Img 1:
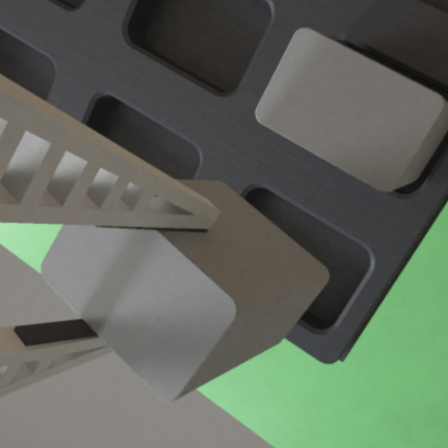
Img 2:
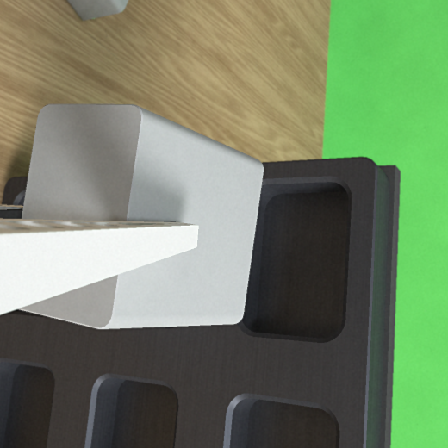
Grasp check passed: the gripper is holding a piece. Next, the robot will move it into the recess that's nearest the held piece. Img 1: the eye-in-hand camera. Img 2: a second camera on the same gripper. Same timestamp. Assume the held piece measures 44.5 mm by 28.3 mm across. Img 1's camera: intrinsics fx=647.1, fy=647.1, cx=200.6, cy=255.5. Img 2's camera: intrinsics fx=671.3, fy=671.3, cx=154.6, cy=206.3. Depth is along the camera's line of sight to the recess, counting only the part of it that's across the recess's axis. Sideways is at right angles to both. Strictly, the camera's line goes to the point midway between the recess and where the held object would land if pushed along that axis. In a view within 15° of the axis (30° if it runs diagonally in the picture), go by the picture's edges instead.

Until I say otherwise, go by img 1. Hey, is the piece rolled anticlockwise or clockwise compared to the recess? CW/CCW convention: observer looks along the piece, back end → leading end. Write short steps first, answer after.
Across its leading end, its midline runs from (191, 214) to (304, 312)
Matched to the recess, that would run from (187, 221) to (308, 305)
So it's rolled about 6° clockwise
So: Clockwise
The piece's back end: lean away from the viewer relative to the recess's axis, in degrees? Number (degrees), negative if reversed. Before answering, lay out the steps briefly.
Leading end at (245, 261)
50 mm back along its center line: (149, 283)
If it were straight, that would be at (167, 298)
The difference has a component of 9.5 px away from the viewer
At about 3.97 px/mm, that's 9.5 / 3.97 = 2.4 mm
Its back end leans asin(2.4 / 50) = 3° that way, so its leading end points toward the viewer
So: +3
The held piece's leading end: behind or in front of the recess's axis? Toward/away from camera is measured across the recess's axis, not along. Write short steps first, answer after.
Img 1: leading end at (245, 261), recess at (288, 258)
Img 2: leading end at (207, 236), recess at (291, 256)
Let g be the gap along the axis, d the offset away from img 1's camera, and s the offset downward in img 1
s ≈ -5.4 mm
In img 1 it looks 11.2 mm out along the axis: 0.32 g + 0.95 d + 0.03 s = 11.2
In img 2 it looks 22.8 mm out along the axis: 0.39 g - 0.91 d - 0.15 s = 22.8
Solving: g = 47.2 mm, d = -3.9 mm
So: In front
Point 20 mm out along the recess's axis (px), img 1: (271, 268)
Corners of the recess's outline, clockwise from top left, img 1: (252, 180), (377, 256), (325, 337), (209, 261)
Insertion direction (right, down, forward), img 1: [0.40, -0.15, 0.90]
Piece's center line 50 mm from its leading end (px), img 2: (95, 214)
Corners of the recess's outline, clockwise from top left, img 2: (249, 183), (348, 179), (339, 339), (237, 330)
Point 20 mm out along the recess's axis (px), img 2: (267, 245)
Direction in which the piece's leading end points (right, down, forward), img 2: [0.54, 0.13, 0.83]
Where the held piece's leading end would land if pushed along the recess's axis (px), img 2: (273, 263)
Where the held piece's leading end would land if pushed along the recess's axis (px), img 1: (291, 240)
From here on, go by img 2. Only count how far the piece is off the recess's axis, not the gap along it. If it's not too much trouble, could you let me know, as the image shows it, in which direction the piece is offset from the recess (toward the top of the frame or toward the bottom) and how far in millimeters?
Toward the bottom of the frame, 4.5 mm
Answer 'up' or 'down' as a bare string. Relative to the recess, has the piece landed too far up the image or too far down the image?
down
